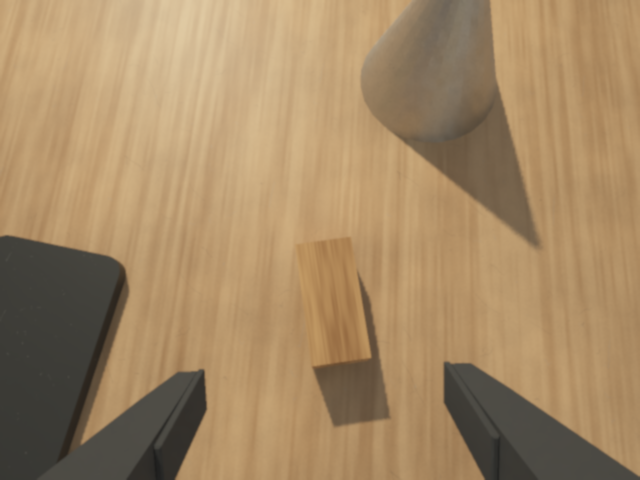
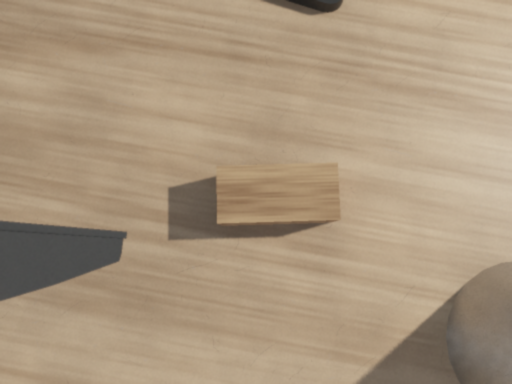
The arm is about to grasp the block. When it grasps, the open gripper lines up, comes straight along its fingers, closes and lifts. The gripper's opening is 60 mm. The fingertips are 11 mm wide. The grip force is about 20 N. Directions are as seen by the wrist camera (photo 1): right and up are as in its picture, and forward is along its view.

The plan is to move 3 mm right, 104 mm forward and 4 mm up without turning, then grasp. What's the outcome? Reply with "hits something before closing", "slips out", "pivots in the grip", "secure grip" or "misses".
misses

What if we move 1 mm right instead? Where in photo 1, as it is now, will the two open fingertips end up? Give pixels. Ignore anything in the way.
(209, 389) and (446, 381)

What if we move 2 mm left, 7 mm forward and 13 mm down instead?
(202, 429) and (427, 423)
